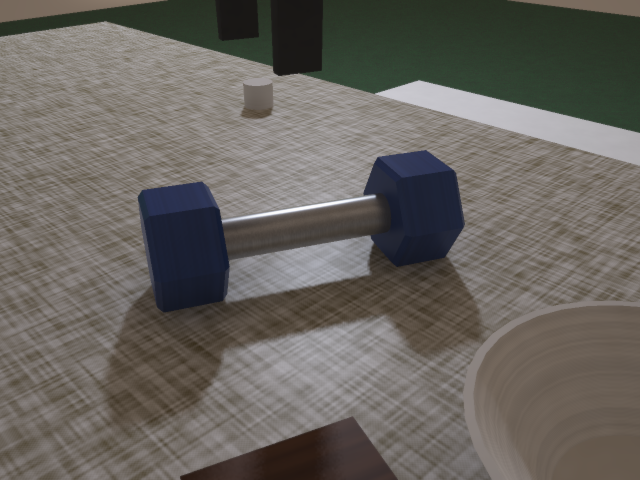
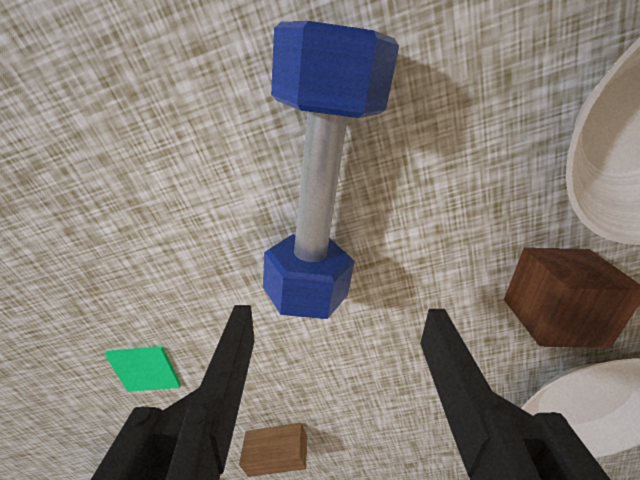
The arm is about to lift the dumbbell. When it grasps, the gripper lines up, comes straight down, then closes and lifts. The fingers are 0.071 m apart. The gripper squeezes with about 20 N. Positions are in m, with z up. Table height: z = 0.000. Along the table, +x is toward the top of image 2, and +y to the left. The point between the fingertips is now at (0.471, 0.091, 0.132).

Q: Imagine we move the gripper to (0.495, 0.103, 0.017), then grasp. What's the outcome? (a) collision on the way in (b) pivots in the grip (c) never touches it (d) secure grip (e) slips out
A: d

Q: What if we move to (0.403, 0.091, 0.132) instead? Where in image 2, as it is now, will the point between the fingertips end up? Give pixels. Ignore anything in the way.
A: (335, 424)

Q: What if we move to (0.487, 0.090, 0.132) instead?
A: (344, 296)

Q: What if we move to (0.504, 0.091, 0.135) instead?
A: (342, 264)

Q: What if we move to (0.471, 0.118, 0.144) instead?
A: (271, 348)

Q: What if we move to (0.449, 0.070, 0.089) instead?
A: (371, 301)

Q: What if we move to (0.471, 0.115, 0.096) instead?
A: (289, 275)

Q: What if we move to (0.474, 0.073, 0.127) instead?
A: (381, 313)

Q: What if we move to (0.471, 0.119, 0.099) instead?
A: (281, 278)
